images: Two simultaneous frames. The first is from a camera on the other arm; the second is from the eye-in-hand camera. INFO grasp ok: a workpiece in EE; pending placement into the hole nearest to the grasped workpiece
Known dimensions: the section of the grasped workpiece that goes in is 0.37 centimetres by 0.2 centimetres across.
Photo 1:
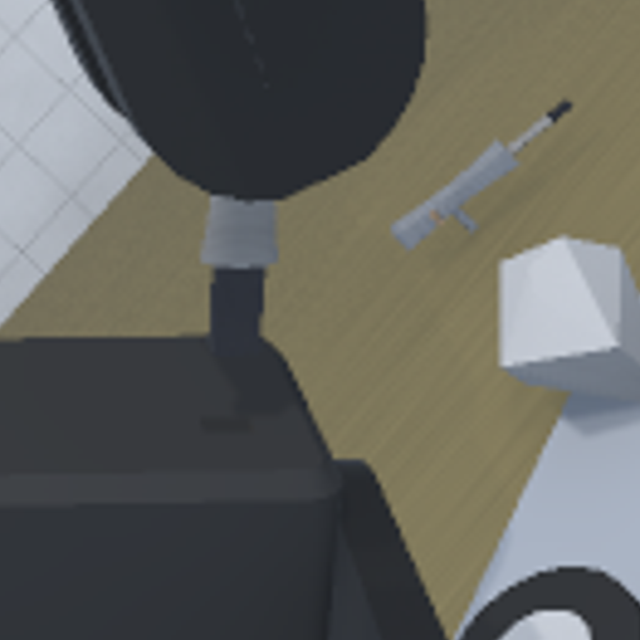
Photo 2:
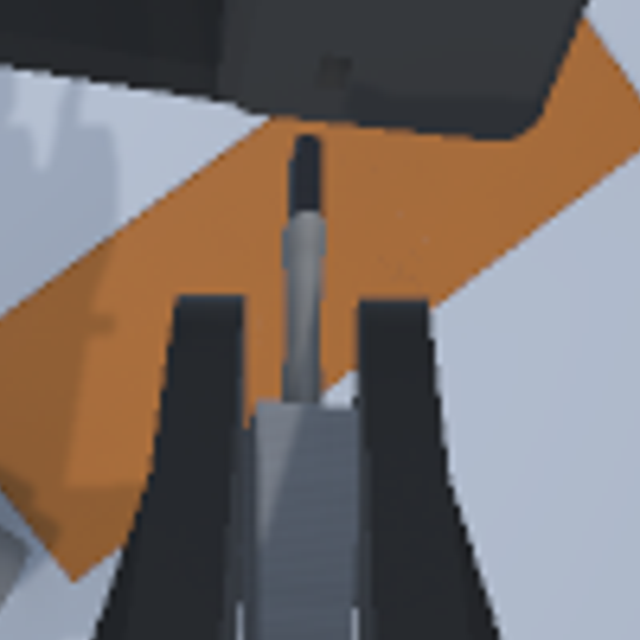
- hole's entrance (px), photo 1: (227, 424)
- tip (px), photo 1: (233, 350)
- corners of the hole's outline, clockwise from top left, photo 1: (198, 417), (249, 416), (255, 432), (203, 433)
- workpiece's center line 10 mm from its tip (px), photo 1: (240, 230)
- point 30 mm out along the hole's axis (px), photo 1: (248, 65)
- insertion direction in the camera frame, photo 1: [0.00, 0.93, 0.36]
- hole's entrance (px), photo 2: (333, 73)
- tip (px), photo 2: (305, 149)
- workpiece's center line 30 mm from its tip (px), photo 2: (299, 530)
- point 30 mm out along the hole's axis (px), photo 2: (329, 423)
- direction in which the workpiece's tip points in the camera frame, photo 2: [0.01, -0.73, 0.68]
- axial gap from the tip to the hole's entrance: 7.8 mm
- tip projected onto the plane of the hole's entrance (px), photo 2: (307, 67)
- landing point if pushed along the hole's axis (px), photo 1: (228, 438)
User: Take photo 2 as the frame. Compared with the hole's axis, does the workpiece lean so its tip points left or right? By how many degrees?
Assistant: 0 deg
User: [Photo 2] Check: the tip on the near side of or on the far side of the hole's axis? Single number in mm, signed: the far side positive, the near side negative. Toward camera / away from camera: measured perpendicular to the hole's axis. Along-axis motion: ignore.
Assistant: -0.6
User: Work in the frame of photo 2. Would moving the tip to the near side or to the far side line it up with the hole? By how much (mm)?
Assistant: far side, 0.6 mm
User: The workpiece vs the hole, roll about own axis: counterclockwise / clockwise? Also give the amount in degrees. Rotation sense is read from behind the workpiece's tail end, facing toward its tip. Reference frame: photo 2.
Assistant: Unclear from this view: somewhere between 18 deg clockwise and 14 deg counterclockwise. I'd look again from closer, or from another side.
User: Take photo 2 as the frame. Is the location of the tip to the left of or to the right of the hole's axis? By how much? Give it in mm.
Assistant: left, 2.0 mm
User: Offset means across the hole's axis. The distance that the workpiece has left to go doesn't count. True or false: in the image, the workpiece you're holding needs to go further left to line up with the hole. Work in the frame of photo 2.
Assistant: False
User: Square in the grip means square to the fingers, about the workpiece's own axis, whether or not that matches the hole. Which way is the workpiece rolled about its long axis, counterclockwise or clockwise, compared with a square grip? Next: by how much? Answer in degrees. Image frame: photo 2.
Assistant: Hard to tell from this view: probably between 28 deg clockwise and 4 deg counterclockwise. I'd look again from closer, or from another side.
